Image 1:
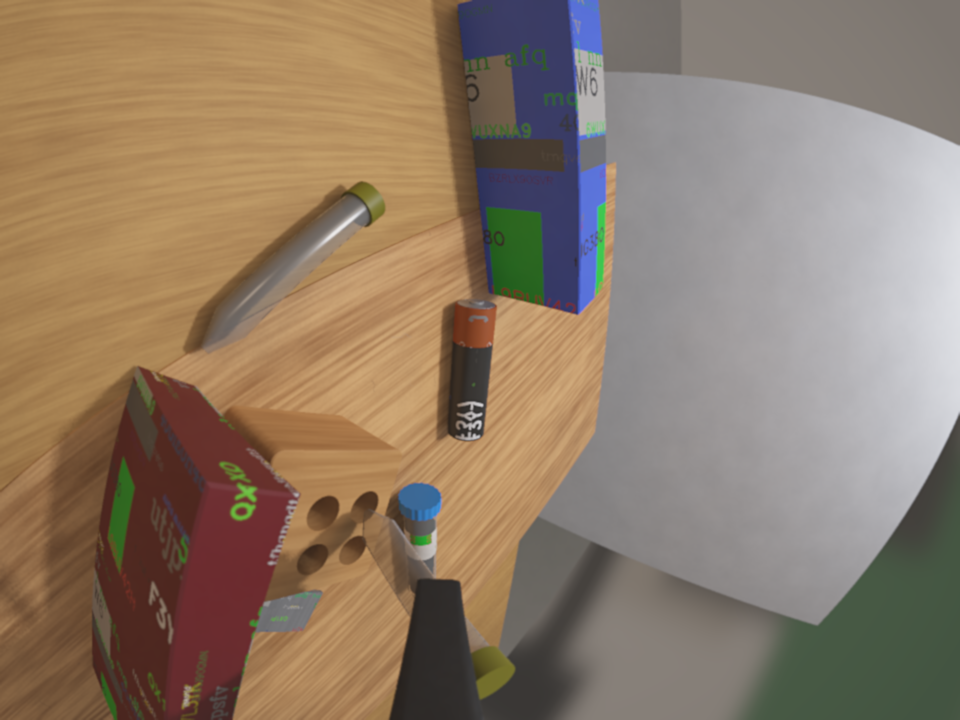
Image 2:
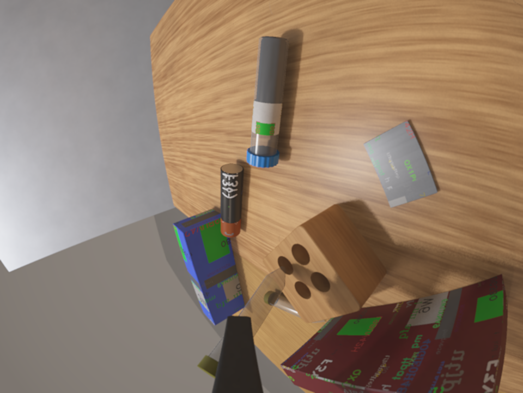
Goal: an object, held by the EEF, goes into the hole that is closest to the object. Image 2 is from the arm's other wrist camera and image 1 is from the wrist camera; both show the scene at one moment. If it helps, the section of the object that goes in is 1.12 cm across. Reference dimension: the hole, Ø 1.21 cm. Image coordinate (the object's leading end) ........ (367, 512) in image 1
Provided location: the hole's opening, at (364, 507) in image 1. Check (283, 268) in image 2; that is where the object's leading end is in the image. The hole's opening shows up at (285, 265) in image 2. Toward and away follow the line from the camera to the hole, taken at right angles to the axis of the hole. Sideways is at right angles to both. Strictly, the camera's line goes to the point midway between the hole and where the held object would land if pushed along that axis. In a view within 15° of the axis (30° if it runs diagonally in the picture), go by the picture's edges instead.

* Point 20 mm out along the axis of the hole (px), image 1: (410, 539)
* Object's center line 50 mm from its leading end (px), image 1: (448, 632)
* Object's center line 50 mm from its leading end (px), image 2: (232, 345)
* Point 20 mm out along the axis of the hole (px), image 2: (257, 283)
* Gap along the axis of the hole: 2.3 mm
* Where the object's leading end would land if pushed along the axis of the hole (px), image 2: (286, 266)
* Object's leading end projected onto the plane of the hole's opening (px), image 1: (363, 509)
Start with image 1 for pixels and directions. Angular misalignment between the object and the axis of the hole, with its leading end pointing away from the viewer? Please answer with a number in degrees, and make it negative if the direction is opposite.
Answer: 14
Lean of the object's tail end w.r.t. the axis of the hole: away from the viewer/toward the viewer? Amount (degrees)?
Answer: Toward, 14°
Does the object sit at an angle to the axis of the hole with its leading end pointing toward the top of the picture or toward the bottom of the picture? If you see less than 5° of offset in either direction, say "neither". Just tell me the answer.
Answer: Up
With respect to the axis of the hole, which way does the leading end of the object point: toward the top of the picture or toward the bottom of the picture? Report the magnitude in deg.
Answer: Up, 16°
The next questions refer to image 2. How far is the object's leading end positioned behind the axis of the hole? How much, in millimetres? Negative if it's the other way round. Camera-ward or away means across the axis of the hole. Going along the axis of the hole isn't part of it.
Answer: -0.5
